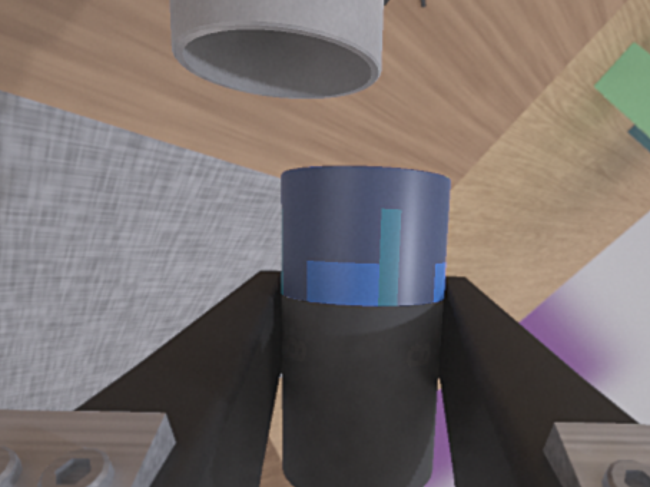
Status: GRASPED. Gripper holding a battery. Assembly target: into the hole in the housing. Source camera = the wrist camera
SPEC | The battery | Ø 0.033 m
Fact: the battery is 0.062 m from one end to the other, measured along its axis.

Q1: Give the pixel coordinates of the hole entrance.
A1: (280, 69)
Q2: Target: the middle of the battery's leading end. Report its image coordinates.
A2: (366, 177)
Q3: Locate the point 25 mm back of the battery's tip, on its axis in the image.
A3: (362, 303)
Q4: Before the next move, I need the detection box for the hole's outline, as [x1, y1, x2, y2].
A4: [183, 29, 371, 97]
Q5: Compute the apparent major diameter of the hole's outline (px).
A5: 189
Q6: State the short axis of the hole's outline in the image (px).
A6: 65
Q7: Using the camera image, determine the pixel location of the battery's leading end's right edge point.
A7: (447, 181)
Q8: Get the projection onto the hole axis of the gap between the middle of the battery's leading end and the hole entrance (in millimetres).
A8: 18.7
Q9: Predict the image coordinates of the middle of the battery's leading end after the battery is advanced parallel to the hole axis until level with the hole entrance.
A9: (369, 73)
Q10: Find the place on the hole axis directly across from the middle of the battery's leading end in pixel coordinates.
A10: (281, 174)
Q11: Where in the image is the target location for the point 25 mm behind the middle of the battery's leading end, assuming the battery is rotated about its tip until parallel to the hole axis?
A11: (362, 303)
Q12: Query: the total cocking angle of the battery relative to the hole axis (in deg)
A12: 0
